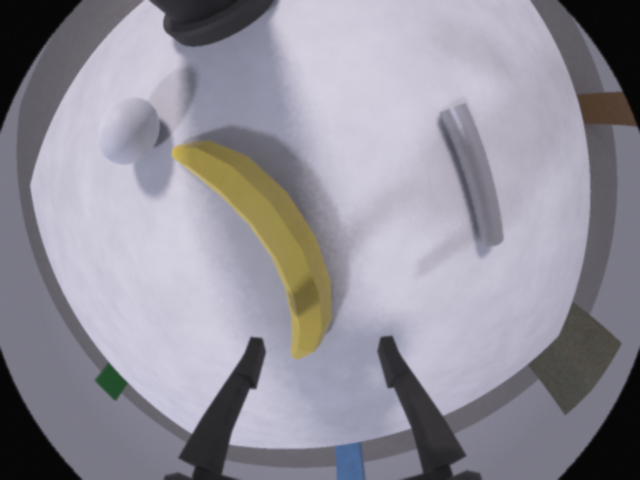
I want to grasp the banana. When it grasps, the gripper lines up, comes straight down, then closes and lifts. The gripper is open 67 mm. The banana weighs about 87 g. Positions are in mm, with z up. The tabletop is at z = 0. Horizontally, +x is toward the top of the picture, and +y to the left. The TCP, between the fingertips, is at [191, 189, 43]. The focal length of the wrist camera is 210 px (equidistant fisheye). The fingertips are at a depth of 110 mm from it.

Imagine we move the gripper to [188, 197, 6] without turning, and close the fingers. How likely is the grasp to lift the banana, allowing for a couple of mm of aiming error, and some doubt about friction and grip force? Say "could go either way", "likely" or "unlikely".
likely

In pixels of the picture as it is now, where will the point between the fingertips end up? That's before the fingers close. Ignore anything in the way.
[310, 312]

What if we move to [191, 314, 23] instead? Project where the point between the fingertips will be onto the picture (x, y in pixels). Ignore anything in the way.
[164, 309]

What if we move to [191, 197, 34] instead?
[307, 335]

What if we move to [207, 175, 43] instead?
[347, 326]

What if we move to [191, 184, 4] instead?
[327, 308]

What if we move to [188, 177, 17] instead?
[338, 321]

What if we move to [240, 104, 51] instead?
[481, 272]

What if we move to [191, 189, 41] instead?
[321, 344]
